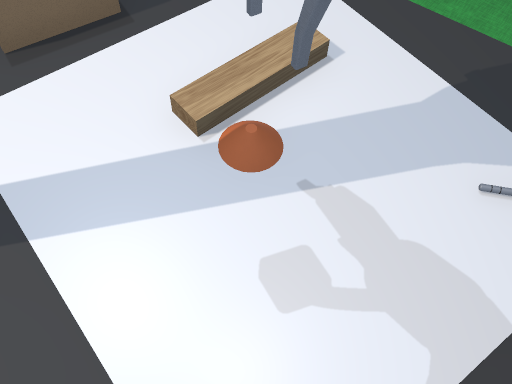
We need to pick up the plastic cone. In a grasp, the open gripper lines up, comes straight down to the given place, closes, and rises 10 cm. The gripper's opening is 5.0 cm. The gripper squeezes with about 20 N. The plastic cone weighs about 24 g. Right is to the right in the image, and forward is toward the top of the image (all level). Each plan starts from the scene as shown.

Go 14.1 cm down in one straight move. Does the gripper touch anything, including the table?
Yes.

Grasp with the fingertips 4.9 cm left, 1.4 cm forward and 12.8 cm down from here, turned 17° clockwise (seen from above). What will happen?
A finger hits the wooden bar on the way in.

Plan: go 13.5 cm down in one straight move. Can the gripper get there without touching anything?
No

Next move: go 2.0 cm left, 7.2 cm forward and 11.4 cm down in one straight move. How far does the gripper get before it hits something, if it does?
All the way

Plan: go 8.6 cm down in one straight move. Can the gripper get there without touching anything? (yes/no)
yes
